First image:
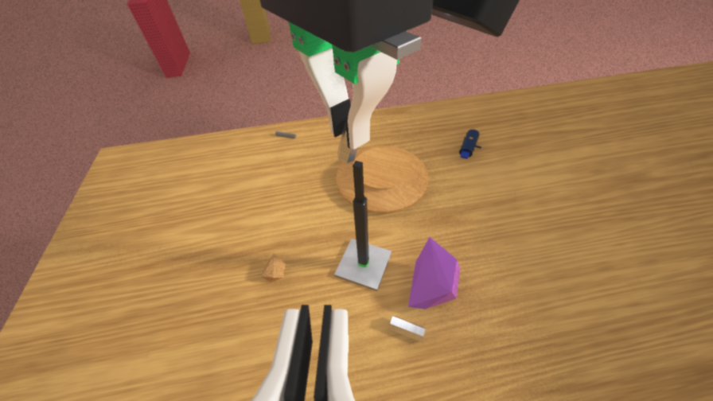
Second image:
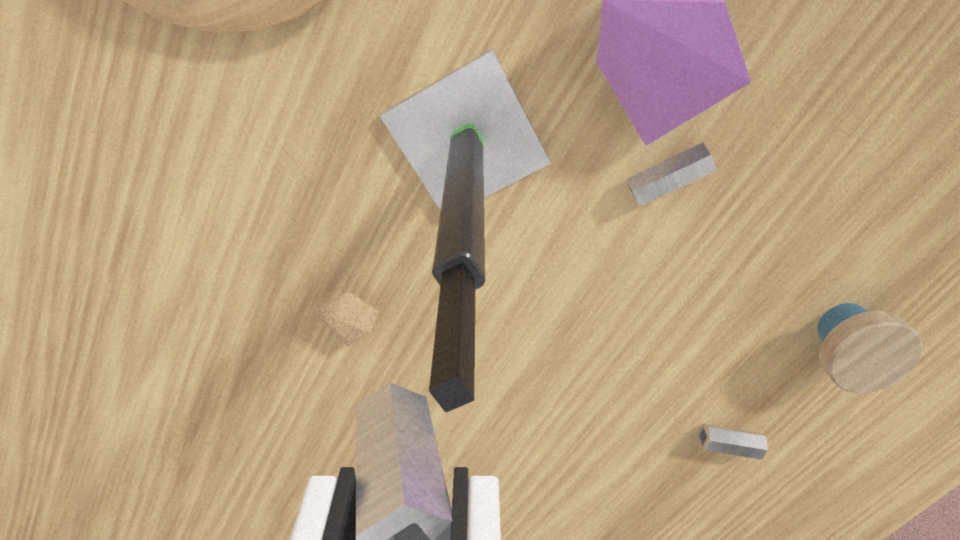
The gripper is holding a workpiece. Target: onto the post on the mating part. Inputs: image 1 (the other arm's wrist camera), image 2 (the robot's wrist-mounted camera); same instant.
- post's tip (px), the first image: (357, 163)
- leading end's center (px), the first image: (345, 157)
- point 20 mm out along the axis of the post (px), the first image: (356, 143)
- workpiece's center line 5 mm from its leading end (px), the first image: (346, 152)
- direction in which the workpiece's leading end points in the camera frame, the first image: [-0.23, 0.61, 0.75]
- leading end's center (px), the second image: (392, 417)
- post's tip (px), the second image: (451, 395)
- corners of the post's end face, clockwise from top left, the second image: (427, 390), (457, 376), (475, 400), (445, 413)
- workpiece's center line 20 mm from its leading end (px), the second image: (400, 487)
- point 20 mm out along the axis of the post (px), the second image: (446, 483)
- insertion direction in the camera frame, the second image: [0.00, -0.49, 0.87]
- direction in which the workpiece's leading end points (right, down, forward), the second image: [-0.20, -0.30, 0.93]
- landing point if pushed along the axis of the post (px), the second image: (393, 409)
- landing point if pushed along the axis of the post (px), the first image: (345, 158)
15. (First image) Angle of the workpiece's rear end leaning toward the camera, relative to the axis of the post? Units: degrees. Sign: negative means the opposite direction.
2.5
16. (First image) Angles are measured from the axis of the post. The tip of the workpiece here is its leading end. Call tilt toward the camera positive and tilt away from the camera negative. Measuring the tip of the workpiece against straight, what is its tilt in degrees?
-2.5°
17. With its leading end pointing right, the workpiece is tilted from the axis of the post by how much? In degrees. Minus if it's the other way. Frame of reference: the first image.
-16.1
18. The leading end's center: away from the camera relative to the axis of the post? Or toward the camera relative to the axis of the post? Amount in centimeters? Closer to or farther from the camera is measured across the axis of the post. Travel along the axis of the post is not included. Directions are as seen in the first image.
away, 0.68 cm
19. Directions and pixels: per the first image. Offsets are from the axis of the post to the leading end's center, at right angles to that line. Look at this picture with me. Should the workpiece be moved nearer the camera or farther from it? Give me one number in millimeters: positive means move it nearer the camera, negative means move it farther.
+6.8 mm
